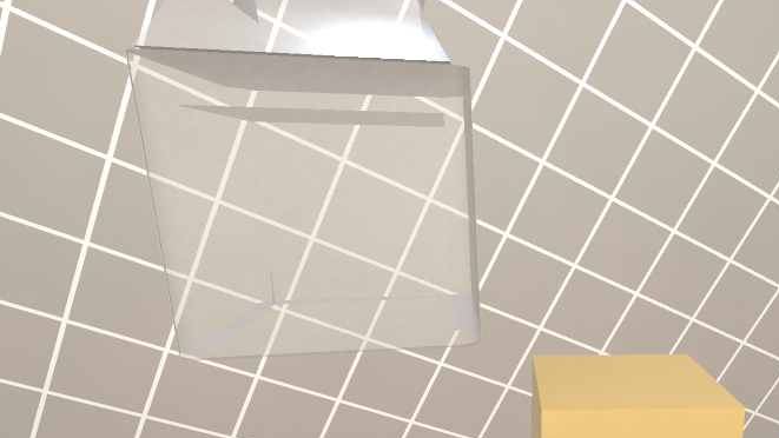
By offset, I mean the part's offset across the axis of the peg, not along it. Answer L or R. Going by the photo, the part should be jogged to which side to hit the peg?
R
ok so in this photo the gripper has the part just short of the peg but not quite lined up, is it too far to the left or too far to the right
too far to the left
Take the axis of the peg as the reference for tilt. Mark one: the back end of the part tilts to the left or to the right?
left
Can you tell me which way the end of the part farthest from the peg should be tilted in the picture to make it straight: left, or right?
Right
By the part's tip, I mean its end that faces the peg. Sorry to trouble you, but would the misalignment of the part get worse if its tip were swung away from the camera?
Yes
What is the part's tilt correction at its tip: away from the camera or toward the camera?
The tip needs 2° toward the camera.
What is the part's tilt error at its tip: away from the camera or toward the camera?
The tip is off by 2° away from the camera.
